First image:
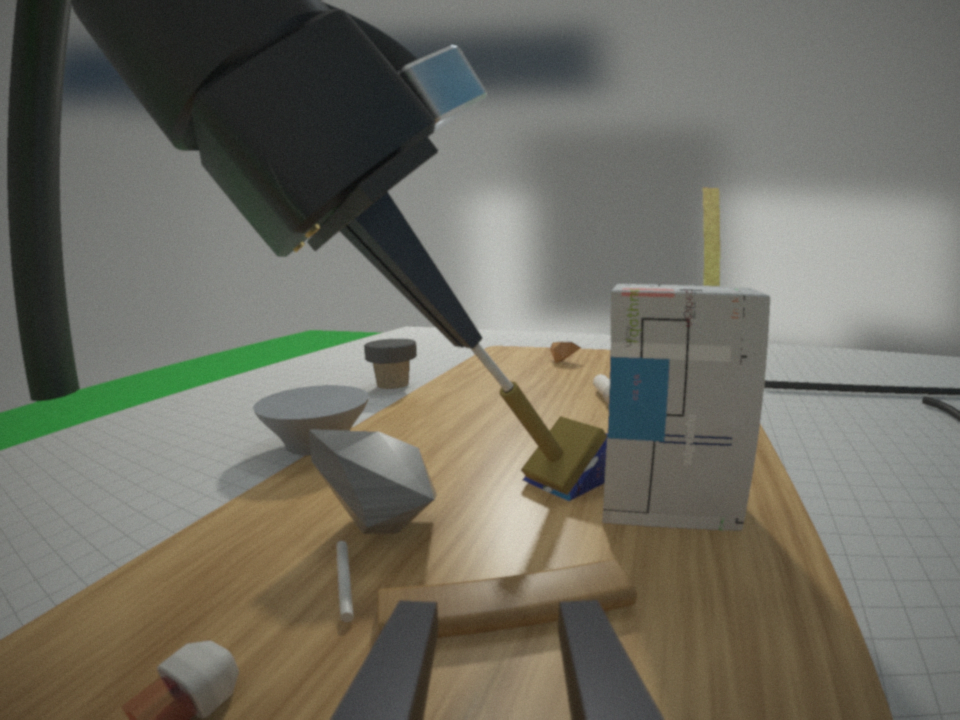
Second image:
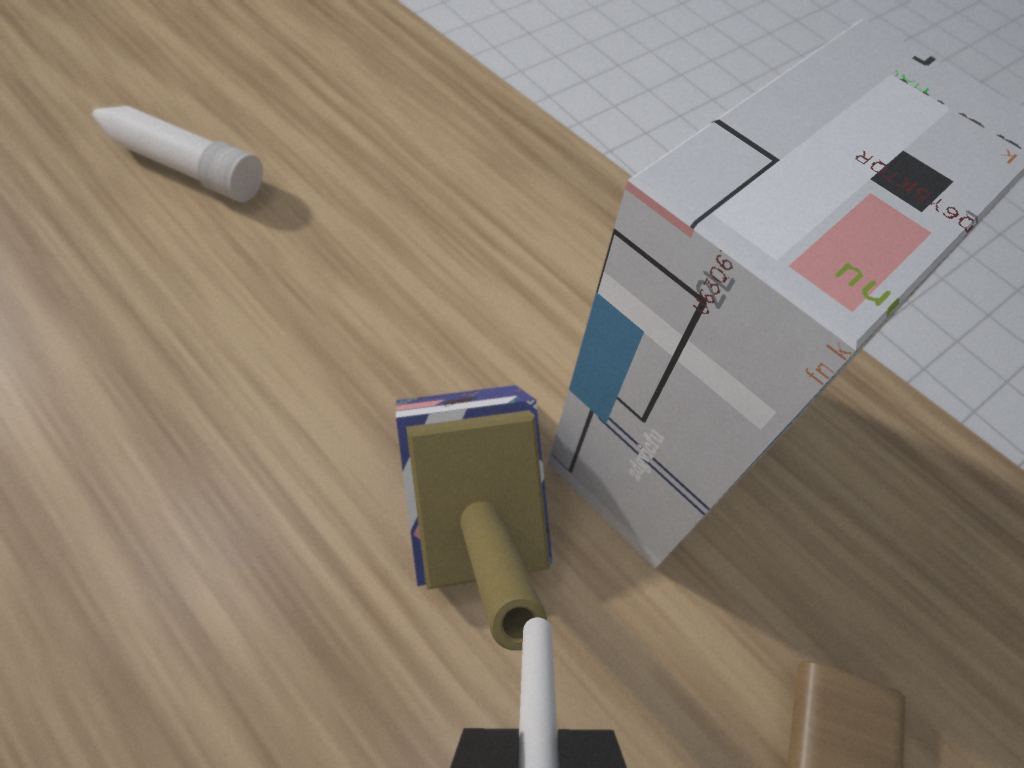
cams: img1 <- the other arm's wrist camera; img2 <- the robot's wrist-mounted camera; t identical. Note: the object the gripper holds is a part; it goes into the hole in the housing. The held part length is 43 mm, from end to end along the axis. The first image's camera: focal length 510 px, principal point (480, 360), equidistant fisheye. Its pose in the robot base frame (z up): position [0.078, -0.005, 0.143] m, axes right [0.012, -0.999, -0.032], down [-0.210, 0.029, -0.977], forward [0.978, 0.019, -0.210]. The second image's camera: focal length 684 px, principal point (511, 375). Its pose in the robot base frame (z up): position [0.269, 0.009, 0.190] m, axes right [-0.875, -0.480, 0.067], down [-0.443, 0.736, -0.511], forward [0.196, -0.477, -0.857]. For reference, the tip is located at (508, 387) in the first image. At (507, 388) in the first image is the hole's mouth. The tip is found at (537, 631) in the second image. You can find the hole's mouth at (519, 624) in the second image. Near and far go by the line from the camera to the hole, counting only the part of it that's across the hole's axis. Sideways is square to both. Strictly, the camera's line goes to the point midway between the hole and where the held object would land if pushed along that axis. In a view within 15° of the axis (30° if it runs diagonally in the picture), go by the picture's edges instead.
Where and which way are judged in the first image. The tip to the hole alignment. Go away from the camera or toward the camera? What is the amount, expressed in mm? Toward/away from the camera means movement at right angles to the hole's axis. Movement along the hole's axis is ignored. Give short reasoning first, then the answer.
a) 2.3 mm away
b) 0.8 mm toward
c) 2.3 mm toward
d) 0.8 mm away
The first image: tip at (508, 387), hole at (507, 388)
The second image: tip at (537, 631), hole at (519, 624)
Let g be the gap along the axis, d the offset away from the first image's camera, and s the offset to the right in the first image
s ≈ 0.4 mm
In the first image it looks 0.0 mm out along the axis: 0.8 g + 0.6 d = 0.0
In the second image it looks 1.8 mm out along the axis: 0.47 g - 0.56 d - 0.69 s = 1.8
Solving: g = 1.7 mm, d = -2.3 mm
=> a
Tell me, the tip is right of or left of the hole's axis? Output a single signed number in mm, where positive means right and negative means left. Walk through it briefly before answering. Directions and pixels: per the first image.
Tip at (508, 387), hole at (507, 388)
Gap along the axis ≈ 1.7 mm
Pushed straight in, it lands at (510, 390)
Its miss has a component of 1.1 px right
Scale that way ≈ 2.55 px/mm
Offset = 1.1 / 2.55 = 0.4 mm
=> 0.4
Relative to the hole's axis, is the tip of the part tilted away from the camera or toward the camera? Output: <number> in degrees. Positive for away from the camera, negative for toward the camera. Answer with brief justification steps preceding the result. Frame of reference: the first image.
If it were straight, the part would be seen about 53° from end-on
It's seen about 64° from end-on
Its rear end leans 64 - 53 = 11° away from the camera, so its tip points toward the camera
=> -11
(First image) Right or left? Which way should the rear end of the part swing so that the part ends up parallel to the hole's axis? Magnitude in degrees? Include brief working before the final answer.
Tip at (508, 387)
20 mm back along its center line: (478, 350)
If it were straight, that would be at (483, 352)
The difference has a component of 3.0 px left
At about 2.7 px/mm, that's 3.0 / 2.7 = 1.1 mm
Its rear end leans asin(1.1 / 20) = 3° that way, so its tip points right
=> right, 3°
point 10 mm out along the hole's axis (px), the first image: (495, 371)
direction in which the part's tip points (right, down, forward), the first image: [0.59, 0.72, 0.36]
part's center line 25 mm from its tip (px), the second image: (538, 746)
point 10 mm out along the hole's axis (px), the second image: (532, 661)
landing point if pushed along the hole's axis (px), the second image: (535, 625)
